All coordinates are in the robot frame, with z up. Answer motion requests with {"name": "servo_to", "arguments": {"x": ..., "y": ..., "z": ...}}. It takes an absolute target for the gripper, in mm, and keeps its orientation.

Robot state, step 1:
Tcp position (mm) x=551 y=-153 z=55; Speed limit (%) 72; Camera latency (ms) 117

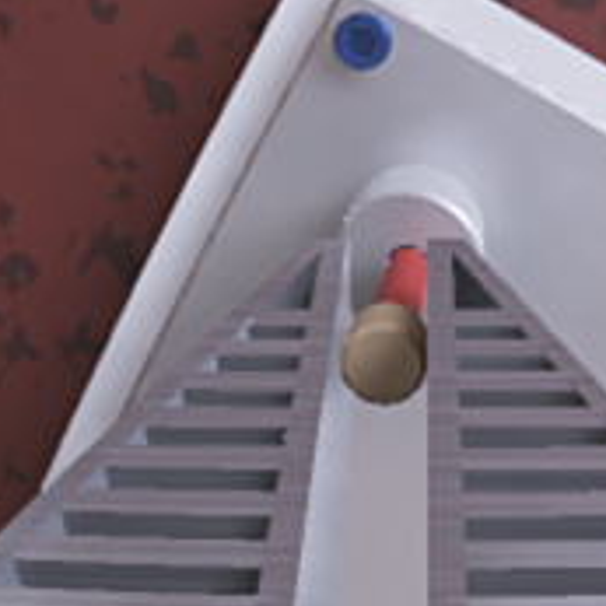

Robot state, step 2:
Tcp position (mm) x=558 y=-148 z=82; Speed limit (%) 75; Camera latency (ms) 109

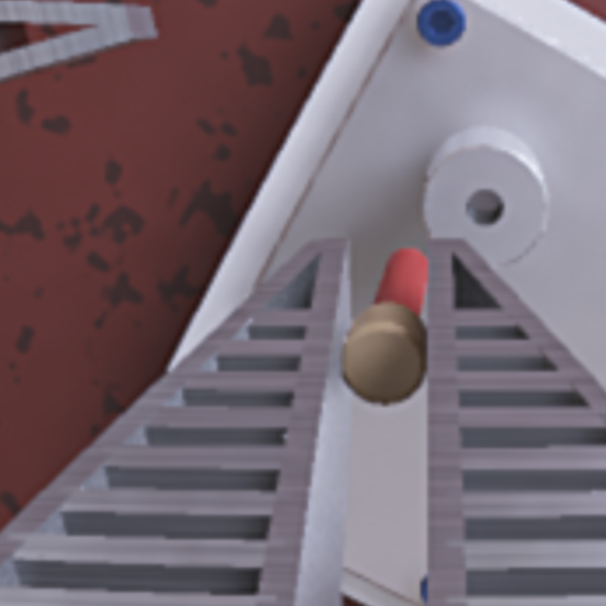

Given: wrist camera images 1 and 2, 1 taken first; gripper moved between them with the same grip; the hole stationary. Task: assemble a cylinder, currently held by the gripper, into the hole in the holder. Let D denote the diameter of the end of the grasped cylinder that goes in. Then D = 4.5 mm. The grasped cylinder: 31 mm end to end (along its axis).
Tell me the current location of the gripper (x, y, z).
x=558 y=-148 z=82
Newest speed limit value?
75%
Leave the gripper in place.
{"name": "servo_to", "arguments": {"x": 558, "y": -148, "z": 82}}
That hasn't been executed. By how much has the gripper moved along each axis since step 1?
x=7 y=5 z=27
